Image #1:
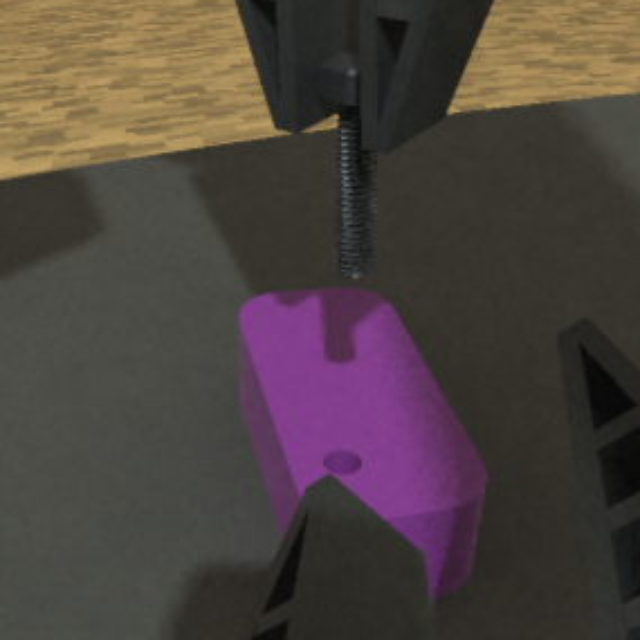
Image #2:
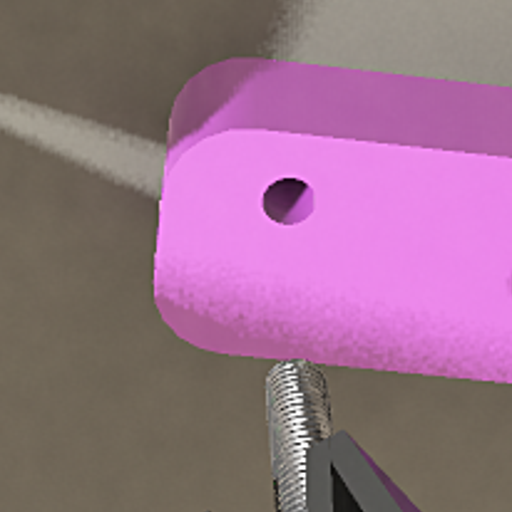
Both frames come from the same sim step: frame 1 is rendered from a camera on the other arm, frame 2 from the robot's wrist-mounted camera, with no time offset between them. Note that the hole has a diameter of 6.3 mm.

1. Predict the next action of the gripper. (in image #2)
It's lined up and straight, so push it straight in.
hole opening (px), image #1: (342, 462)
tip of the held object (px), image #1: (353, 269)
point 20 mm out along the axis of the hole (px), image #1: (349, 359)
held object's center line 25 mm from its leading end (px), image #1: (359, 103)
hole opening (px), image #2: (288, 201)
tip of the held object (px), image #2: (295, 382)
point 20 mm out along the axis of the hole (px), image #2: (294, 295)
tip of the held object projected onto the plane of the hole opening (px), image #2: (285, 198)
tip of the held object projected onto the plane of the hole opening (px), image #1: (341, 464)
